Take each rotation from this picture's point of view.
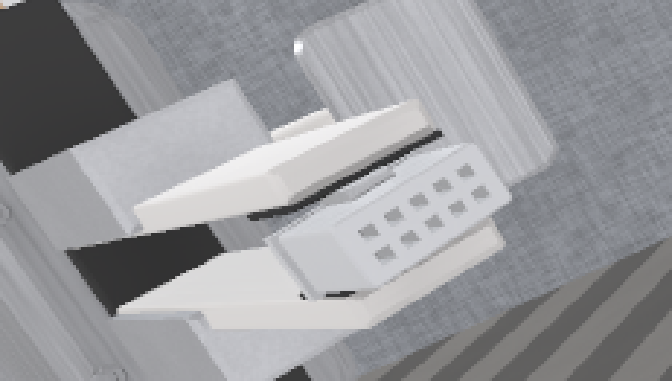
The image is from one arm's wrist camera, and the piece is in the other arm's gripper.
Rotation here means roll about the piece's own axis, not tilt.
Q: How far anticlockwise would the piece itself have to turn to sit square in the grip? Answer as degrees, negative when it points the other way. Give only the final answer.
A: -3
